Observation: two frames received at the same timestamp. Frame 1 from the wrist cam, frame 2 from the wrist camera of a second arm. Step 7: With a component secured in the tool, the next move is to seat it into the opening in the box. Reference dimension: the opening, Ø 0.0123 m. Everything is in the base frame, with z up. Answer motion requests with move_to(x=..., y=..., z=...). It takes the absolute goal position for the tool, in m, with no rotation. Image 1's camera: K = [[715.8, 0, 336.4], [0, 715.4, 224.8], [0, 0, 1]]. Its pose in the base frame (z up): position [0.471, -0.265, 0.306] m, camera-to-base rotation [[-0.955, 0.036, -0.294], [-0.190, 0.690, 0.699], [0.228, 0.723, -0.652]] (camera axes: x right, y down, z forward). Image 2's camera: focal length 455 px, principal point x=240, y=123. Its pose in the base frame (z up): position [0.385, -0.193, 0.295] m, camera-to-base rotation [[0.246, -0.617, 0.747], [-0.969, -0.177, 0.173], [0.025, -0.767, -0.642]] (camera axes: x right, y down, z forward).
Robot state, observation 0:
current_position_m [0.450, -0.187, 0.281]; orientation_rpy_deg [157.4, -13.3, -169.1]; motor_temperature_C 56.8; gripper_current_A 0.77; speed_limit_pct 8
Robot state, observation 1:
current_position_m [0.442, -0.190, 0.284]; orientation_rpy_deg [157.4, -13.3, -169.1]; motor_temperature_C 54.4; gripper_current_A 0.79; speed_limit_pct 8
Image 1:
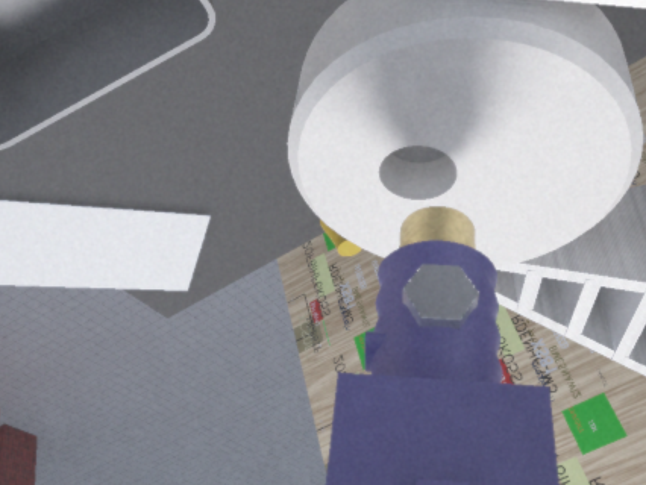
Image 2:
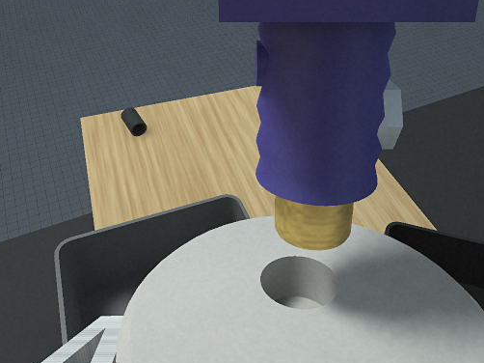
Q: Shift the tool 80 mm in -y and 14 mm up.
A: move_to(x=0.442, y=-0.270, z=0.298)
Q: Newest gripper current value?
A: 0.79 A
